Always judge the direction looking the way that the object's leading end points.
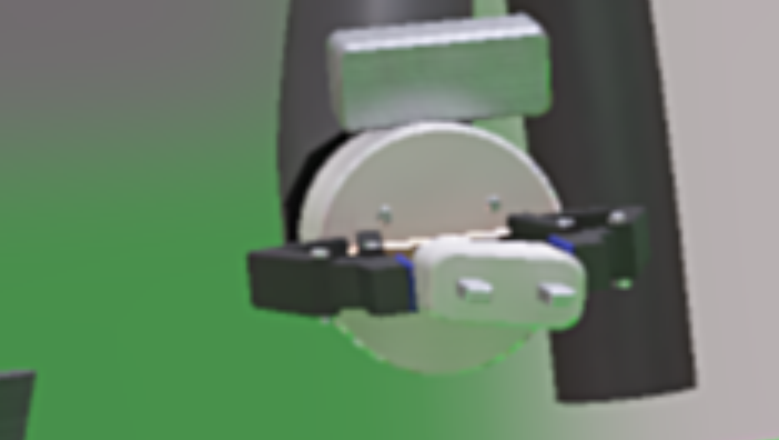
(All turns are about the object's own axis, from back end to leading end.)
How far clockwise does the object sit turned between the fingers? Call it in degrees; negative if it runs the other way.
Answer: -10
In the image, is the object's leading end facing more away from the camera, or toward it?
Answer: Toward
